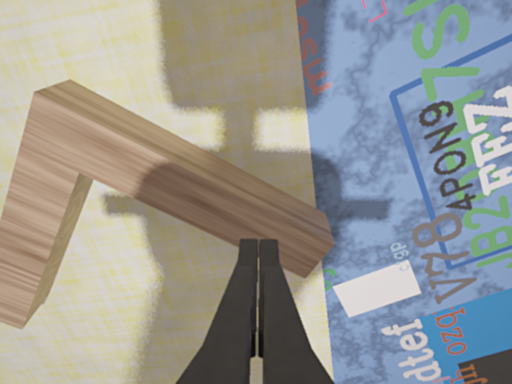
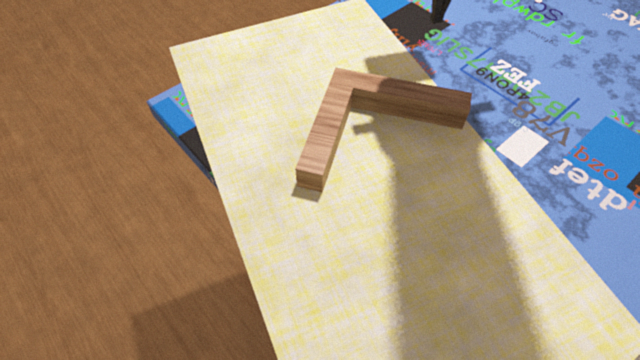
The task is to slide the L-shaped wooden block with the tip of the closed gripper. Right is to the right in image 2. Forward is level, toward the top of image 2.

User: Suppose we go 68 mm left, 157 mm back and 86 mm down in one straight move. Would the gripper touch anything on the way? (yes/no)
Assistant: no
